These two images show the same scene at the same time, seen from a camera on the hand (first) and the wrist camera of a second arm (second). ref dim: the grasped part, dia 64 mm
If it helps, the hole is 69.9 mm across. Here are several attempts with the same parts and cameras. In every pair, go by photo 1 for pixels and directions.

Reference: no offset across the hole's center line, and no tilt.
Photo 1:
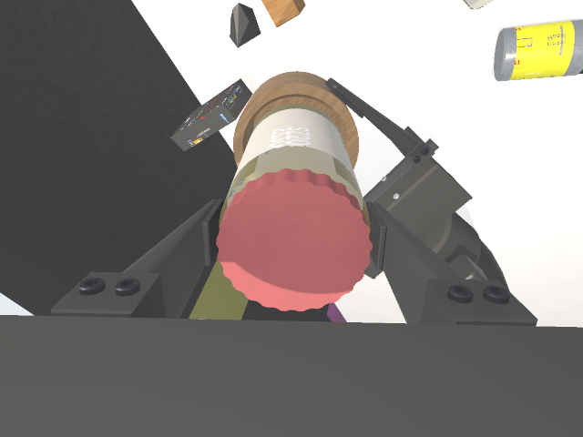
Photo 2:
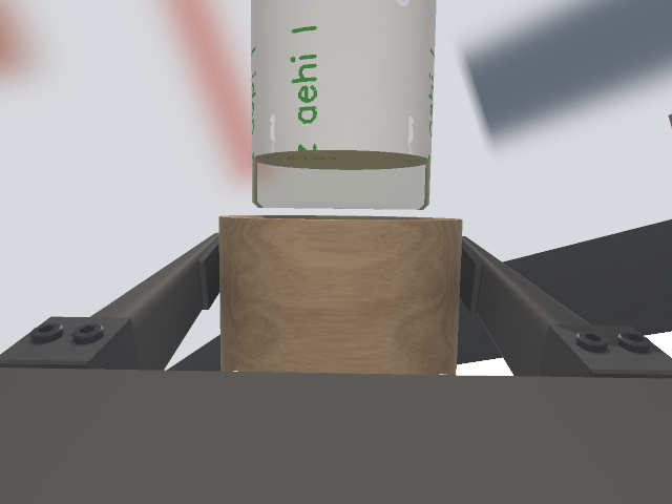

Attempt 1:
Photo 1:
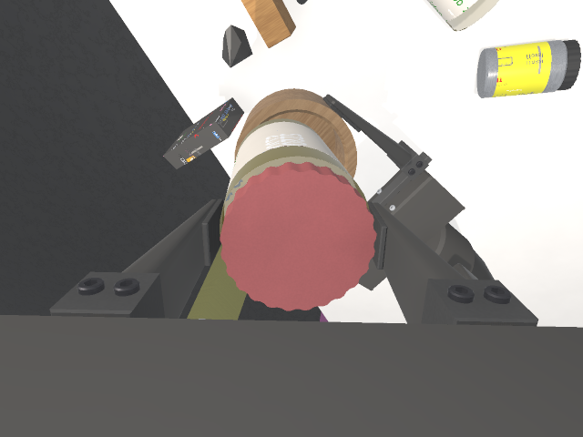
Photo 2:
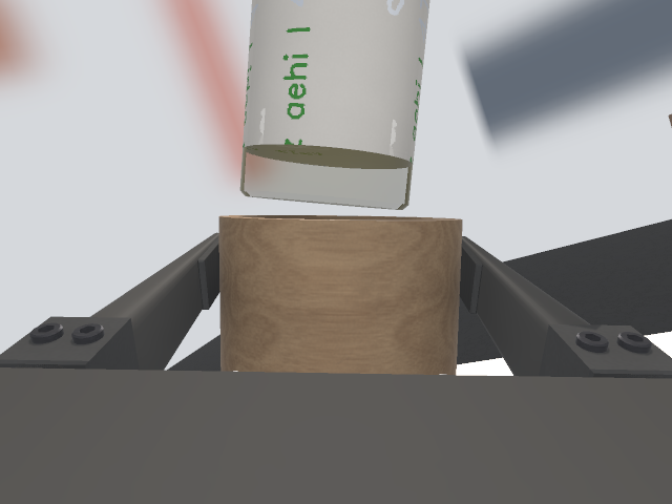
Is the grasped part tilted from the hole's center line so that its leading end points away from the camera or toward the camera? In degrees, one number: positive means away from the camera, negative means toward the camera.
3

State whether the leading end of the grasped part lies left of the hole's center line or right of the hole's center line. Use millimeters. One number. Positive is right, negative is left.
-9.5

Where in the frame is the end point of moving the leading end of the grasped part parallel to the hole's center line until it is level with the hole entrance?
(282, 163)

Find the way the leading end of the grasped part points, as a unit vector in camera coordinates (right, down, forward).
[-0.07, -0.38, 0.92]

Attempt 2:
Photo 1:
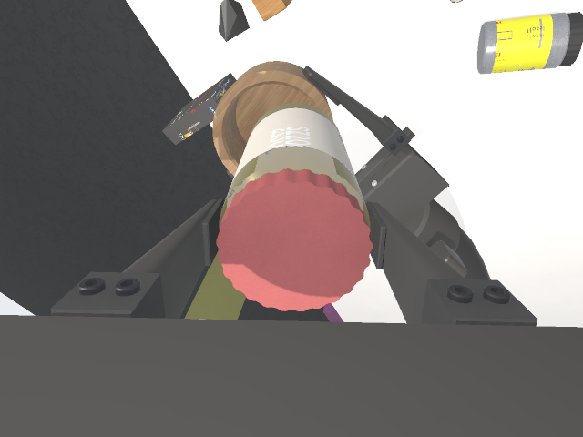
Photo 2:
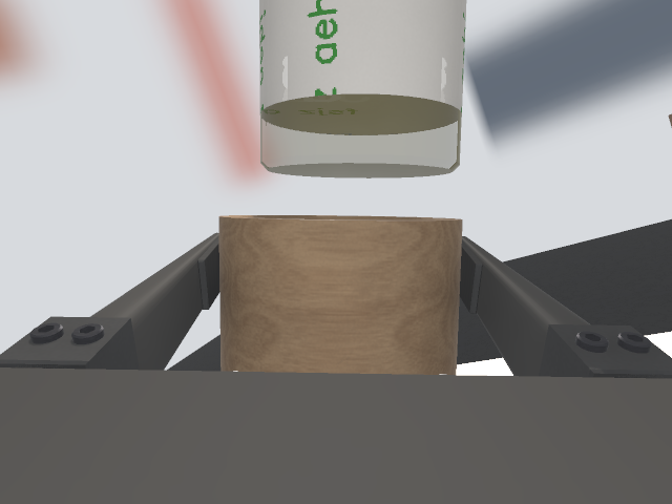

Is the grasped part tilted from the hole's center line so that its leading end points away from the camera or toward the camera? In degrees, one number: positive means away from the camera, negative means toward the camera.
0

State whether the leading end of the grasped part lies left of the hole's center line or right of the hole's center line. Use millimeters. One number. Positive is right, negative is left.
16.3

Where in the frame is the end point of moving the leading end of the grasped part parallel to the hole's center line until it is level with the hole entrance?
(295, 143)

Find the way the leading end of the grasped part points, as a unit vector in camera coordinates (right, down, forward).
[0.01, -0.48, 0.88]

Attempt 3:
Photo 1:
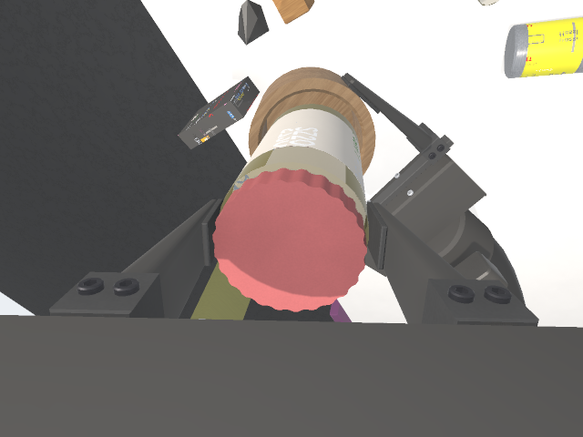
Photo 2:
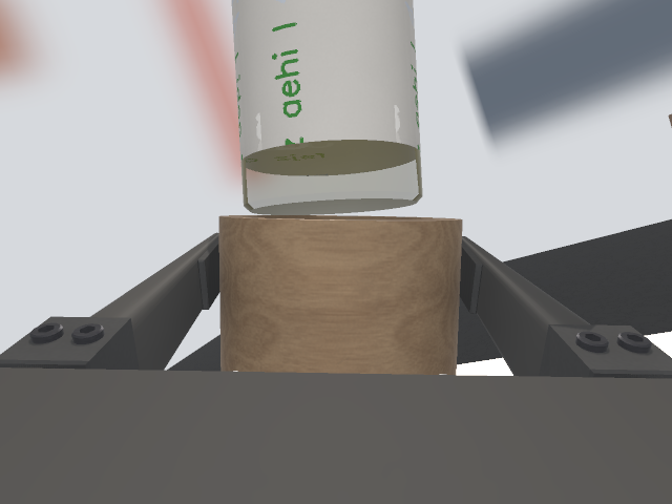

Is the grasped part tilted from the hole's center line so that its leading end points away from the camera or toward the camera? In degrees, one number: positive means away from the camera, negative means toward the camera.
1

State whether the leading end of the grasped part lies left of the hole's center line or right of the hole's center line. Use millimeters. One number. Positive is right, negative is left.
-0.5

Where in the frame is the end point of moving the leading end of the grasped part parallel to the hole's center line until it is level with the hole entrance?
(311, 149)

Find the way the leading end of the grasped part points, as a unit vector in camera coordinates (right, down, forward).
[0.12, -0.47, 0.87]

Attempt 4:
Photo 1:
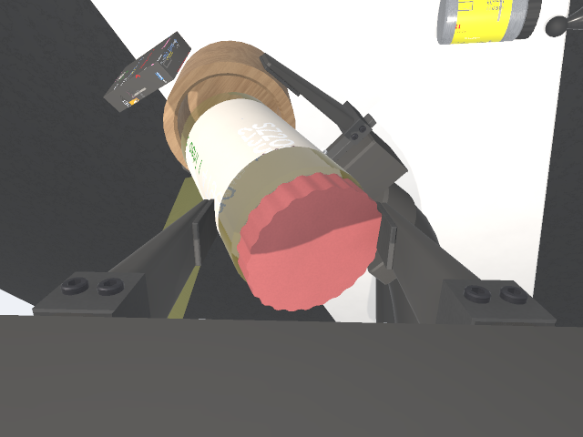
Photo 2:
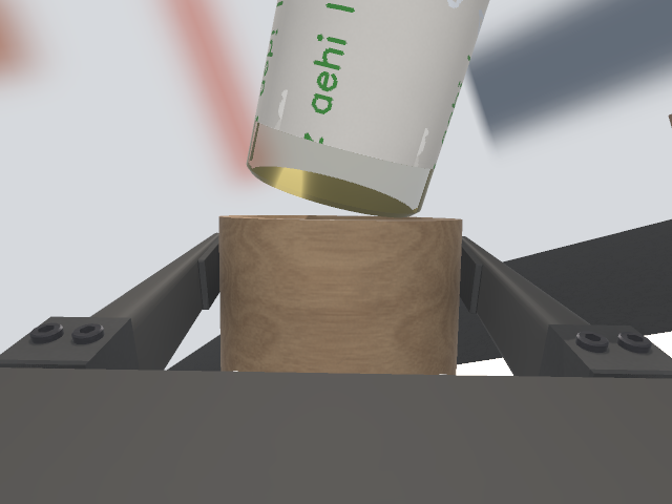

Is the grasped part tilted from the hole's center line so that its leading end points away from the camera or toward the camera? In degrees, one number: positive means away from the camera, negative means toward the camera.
5

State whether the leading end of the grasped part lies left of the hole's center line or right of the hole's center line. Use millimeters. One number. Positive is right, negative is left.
0.5

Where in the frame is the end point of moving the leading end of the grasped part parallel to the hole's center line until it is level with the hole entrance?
(231, 134)

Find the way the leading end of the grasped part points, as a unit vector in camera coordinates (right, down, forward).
[-0.40, -0.52, 0.75]
